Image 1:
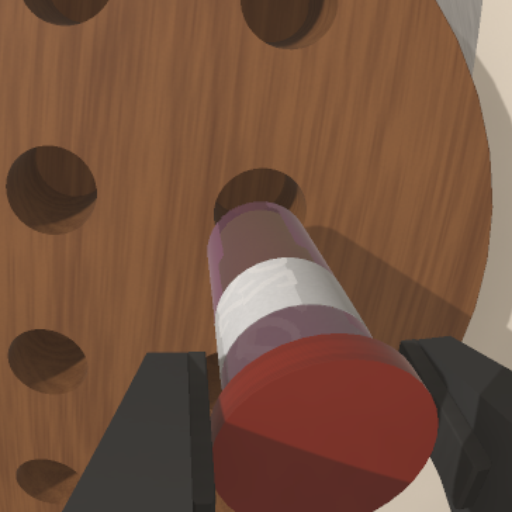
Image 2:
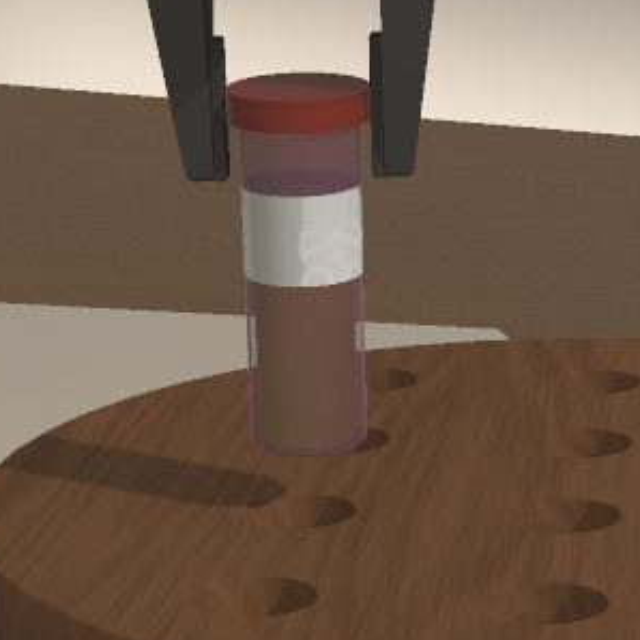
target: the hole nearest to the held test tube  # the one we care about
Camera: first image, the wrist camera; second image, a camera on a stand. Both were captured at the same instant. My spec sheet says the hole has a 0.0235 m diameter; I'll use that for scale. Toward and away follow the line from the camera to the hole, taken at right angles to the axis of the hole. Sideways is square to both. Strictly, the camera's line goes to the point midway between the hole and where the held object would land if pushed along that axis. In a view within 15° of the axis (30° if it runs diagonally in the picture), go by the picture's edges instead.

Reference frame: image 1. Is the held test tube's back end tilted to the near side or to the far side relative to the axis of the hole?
Near side
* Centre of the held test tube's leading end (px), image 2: (309, 440)
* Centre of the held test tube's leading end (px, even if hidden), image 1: (257, 248)
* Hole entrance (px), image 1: (260, 213)
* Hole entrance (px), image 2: (298, 511)
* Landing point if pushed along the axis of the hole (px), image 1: (250, 226)
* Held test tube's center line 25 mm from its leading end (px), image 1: (273, 295)
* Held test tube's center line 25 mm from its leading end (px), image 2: (305, 318)
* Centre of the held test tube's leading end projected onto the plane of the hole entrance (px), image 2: (311, 505)
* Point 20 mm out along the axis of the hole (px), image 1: (272, 245)
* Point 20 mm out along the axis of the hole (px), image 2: (295, 413)
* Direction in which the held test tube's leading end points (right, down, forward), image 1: [0.01, -0.16, 0.99]
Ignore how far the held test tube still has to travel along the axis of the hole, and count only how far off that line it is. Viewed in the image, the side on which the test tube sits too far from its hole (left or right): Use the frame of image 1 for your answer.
Left
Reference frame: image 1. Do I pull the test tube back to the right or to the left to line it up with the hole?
right
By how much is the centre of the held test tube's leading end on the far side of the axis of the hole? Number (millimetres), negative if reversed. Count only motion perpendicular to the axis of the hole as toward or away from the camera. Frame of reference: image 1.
2.5
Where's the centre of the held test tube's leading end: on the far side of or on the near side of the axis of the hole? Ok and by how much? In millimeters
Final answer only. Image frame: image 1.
Far side, 2.5 mm
